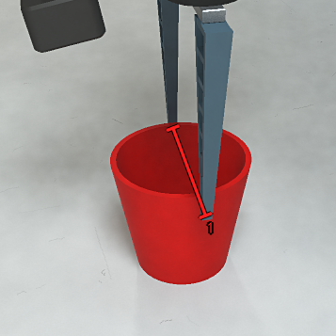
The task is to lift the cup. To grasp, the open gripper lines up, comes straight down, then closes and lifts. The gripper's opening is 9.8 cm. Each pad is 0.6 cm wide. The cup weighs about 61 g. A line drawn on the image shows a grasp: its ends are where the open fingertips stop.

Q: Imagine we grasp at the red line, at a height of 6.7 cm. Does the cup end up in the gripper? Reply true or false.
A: true
